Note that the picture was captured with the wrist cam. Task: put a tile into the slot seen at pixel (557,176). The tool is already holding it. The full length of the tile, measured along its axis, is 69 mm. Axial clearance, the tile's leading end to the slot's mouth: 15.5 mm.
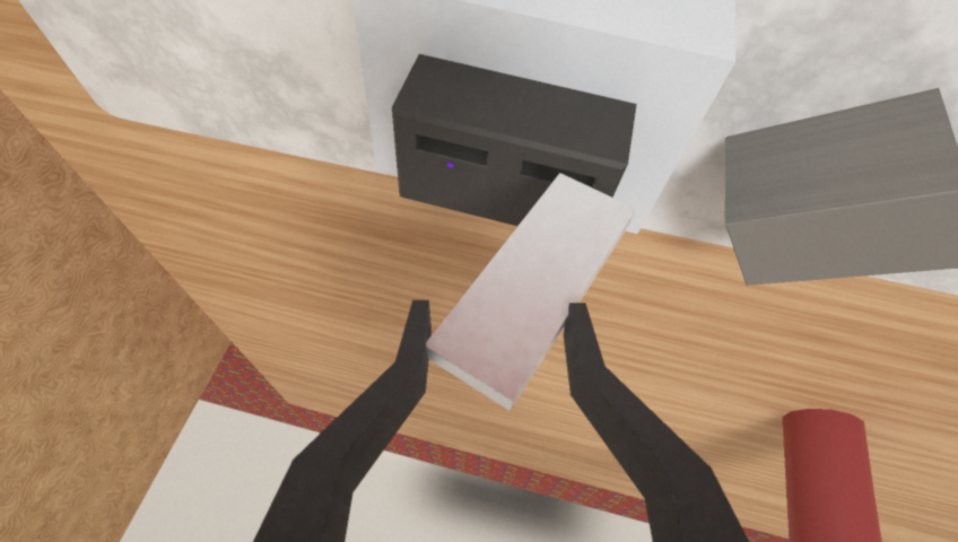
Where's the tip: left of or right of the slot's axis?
right
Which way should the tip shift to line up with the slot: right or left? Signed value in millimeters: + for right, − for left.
-12.8
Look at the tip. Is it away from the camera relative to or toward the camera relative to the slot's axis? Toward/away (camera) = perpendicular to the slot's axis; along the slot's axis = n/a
toward
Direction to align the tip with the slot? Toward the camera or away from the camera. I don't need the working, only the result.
away
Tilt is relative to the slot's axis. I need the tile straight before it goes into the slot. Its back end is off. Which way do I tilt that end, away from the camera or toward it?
Away from the camera.
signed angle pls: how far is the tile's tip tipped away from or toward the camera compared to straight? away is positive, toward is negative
+2°
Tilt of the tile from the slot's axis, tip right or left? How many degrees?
right, 19°
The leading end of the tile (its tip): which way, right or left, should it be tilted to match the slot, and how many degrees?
Left, 19°
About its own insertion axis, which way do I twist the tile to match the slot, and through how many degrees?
Clockwise, through 4 degrees.
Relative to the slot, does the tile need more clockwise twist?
Yes.
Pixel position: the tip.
(595, 197)
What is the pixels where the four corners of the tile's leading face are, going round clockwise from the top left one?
(560, 172), (636, 208), (630, 223), (557, 188)
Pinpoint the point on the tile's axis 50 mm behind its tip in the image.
(507, 320)
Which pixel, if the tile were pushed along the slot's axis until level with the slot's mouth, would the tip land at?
(601, 161)
